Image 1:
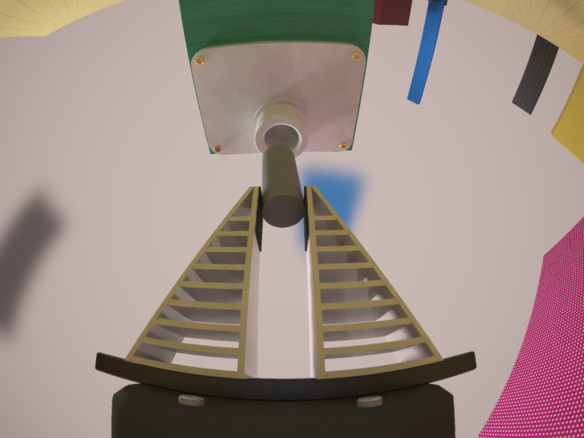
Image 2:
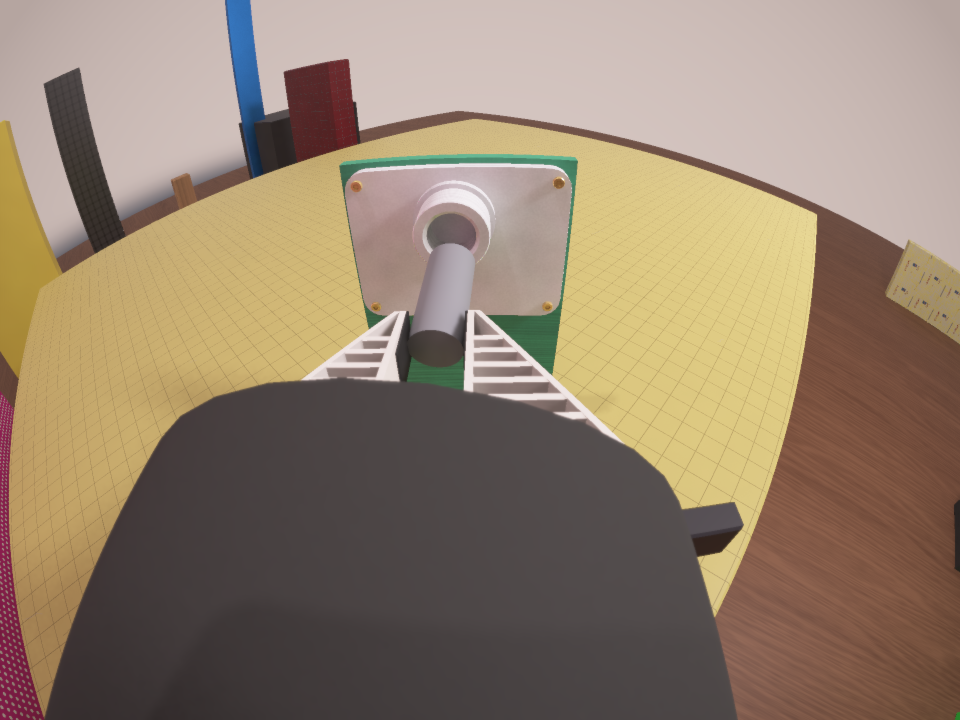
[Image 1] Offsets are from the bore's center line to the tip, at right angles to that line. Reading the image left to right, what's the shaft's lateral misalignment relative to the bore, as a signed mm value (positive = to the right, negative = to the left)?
-1.5 mm
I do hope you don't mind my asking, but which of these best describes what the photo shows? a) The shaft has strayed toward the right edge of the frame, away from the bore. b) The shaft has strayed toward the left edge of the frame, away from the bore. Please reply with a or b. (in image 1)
b
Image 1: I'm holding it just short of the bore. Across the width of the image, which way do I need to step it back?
To the right.
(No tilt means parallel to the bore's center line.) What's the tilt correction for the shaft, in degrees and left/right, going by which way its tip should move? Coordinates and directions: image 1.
3° right
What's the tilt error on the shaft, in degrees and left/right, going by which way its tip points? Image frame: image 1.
3° left
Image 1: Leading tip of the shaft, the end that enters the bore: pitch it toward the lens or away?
Toward the lens
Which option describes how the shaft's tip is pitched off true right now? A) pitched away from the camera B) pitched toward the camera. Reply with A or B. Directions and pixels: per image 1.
A
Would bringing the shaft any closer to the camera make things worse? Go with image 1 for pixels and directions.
Yes
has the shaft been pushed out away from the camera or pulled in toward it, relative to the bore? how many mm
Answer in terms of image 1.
pulled in toward the camera, 0.8 mm
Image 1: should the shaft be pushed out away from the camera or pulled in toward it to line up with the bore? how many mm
pushed out away from the camera, 0.8 mm
